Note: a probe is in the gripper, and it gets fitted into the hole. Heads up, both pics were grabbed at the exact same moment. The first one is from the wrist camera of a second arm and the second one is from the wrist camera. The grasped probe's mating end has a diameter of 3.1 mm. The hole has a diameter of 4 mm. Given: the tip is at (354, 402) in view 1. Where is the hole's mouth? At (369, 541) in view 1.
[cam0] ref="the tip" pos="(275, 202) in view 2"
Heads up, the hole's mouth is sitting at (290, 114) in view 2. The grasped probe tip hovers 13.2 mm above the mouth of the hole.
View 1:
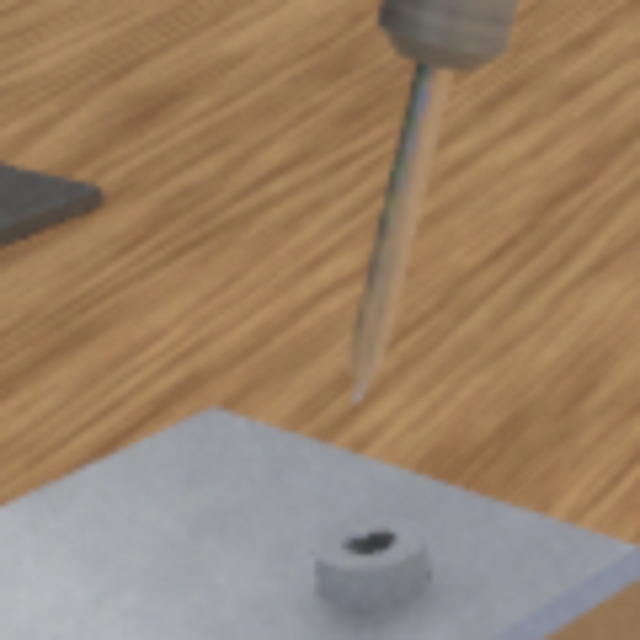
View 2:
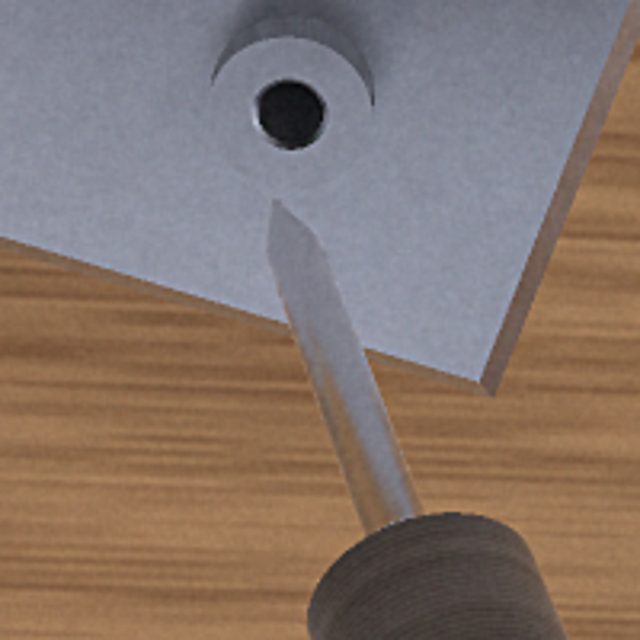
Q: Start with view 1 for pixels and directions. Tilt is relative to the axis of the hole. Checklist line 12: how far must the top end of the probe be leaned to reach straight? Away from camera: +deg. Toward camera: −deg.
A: -7°
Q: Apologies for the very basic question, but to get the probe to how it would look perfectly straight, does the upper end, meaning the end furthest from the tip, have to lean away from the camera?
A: No
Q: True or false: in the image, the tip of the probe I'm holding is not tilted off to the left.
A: False
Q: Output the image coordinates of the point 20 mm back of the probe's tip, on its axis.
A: (409, 174)
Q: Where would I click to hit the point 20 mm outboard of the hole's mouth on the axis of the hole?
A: (344, 327)
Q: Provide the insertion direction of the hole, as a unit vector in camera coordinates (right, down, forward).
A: [0.06, 0.92, 0.39]
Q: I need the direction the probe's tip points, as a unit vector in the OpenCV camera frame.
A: [-0.25, 0.94, 0.21]
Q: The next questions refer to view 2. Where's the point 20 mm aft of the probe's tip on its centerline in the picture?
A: (362, 436)
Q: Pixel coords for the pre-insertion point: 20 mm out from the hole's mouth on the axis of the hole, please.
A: (268, 249)
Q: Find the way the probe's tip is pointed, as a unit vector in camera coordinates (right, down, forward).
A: [-0.34, -0.62, 0.71]
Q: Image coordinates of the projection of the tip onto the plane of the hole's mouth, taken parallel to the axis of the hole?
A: (289, 117)
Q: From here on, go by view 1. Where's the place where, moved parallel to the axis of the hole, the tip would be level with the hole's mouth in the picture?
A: (371, 542)
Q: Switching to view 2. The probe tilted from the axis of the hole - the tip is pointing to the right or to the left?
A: Left
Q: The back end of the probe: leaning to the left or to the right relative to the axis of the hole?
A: Right
